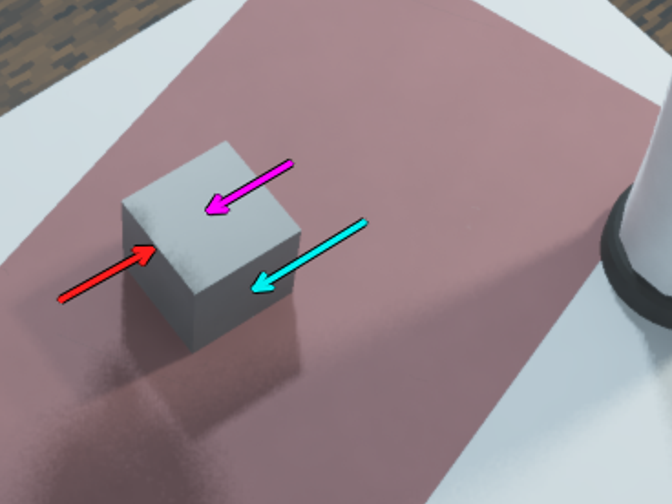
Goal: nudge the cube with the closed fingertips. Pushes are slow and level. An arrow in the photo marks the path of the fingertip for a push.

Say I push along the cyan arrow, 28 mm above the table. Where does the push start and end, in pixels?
From [364, 222] to [255, 289]

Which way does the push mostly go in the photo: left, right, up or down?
left

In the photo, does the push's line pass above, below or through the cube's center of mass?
Below it

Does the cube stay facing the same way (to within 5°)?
No.
